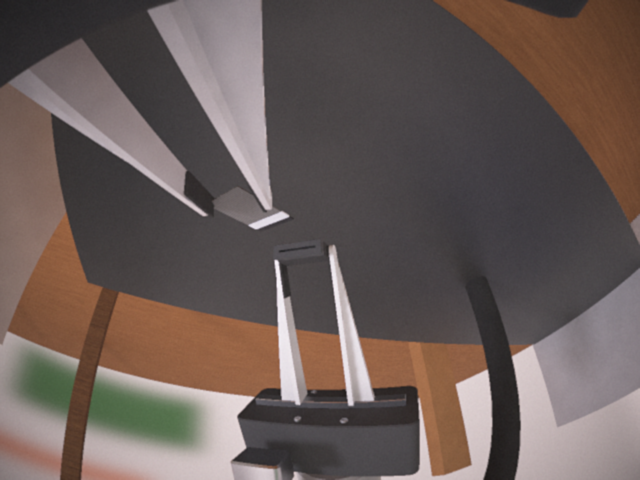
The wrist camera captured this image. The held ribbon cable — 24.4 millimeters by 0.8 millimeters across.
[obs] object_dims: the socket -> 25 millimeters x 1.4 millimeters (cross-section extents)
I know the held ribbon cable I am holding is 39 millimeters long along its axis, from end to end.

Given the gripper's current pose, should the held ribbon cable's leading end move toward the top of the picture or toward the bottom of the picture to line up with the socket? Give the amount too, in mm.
5 mm down

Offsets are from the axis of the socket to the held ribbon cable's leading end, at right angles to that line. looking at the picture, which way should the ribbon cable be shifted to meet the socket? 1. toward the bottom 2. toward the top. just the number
1

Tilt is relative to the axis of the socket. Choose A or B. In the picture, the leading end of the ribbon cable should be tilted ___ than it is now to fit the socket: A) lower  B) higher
B

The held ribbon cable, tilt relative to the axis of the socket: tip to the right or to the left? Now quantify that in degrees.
18.1° right

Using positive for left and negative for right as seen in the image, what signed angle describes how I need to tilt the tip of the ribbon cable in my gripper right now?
18.1°

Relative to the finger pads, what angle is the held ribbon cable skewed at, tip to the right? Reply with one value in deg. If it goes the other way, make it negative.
33.5

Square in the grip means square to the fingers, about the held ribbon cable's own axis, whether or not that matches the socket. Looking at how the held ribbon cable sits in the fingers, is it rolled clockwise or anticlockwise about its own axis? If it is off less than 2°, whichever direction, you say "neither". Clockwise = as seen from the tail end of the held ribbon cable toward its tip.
clockwise
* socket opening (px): [296, 248]
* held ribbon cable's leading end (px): [276, 225]
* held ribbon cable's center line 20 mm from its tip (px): [250, 211]
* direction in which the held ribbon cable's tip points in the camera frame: [0.57, 0.32, 0.76]
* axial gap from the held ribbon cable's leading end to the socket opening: 32 mm
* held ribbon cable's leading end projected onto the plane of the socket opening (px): [297, 241]
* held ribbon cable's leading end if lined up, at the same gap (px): [275, 234]
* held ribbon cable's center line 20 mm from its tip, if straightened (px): [259, 212]
